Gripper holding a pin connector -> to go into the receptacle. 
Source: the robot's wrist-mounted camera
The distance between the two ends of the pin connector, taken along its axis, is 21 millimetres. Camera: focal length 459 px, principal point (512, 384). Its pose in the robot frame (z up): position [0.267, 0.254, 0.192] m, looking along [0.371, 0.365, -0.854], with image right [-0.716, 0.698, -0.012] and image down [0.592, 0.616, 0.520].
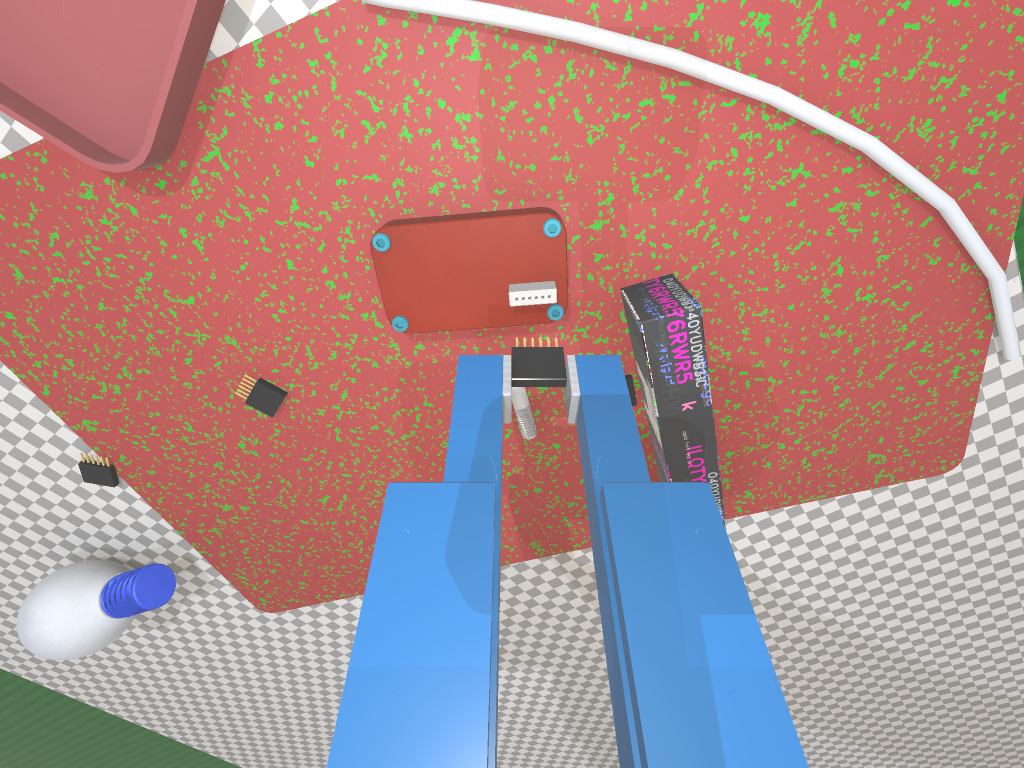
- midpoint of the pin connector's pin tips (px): (536, 338)
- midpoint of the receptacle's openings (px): (533, 298)
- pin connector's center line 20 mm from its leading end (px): (538, 381)
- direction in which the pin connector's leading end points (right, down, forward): [0.00, -0.71, 0.70]
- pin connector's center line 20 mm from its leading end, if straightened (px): (538, 368)
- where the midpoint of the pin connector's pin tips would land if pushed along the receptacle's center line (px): (533, 299)
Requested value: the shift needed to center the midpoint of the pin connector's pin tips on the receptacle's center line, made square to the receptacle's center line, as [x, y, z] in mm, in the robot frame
[-0.4, -0.6, 0.0]
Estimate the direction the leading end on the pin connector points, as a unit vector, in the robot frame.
[-0.16, -0.18, -0.97]
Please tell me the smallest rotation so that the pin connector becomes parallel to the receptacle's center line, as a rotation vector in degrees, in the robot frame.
[11, -9, 0]
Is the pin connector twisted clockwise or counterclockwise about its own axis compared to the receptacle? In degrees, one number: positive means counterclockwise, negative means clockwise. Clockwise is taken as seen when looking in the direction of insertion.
-5
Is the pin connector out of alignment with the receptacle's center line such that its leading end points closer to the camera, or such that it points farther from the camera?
closer
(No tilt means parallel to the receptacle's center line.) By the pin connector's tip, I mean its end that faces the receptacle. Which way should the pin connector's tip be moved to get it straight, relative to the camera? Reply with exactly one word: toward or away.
away
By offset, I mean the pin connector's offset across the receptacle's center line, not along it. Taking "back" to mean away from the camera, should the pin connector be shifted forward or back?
forward
